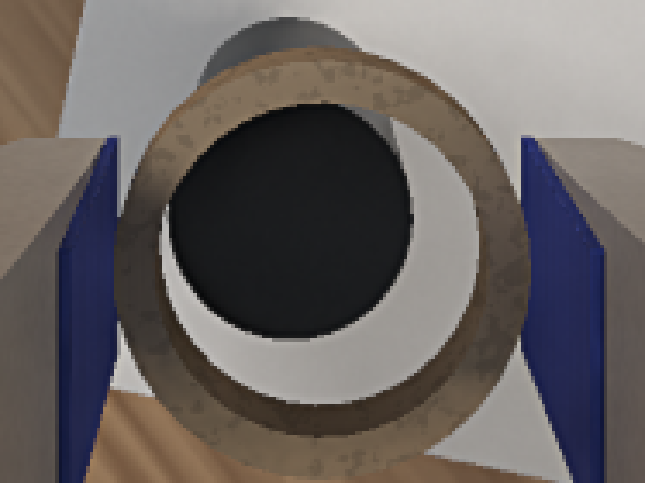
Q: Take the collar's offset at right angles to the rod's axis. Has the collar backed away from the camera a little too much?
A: Yes
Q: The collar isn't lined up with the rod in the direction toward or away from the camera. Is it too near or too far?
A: Too far
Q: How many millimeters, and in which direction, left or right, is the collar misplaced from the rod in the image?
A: 2.2 mm, right
